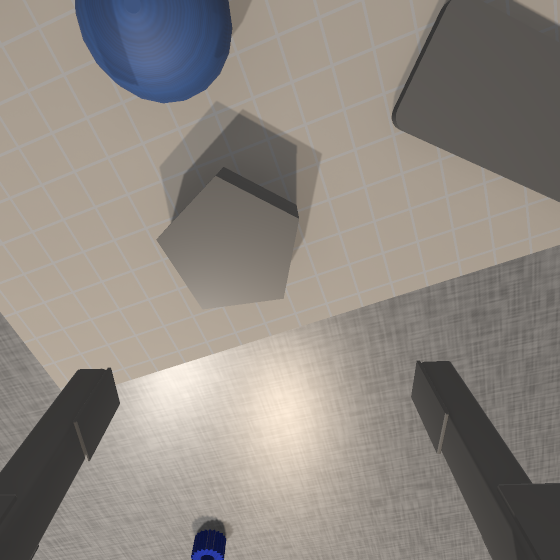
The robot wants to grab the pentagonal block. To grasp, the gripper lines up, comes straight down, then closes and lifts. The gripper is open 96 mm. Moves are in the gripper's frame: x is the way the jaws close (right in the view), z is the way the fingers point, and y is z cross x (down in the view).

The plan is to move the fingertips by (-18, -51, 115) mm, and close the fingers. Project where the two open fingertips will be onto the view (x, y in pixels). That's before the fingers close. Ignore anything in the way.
(146, 170) and (323, 166)

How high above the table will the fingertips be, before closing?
19 mm

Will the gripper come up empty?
Yes.

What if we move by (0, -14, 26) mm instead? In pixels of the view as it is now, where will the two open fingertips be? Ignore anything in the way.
(135, 308) and (395, 302)

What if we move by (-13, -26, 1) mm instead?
(55, 315) and (377, 308)

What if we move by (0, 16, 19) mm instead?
(143, 383) and (392, 378)

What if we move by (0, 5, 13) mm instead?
(132, 373) and (400, 367)

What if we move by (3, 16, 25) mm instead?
(155, 376) and (395, 370)

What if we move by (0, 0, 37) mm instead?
(151, 324) and (384, 319)

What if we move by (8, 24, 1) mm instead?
(153, 438) and (427, 432)
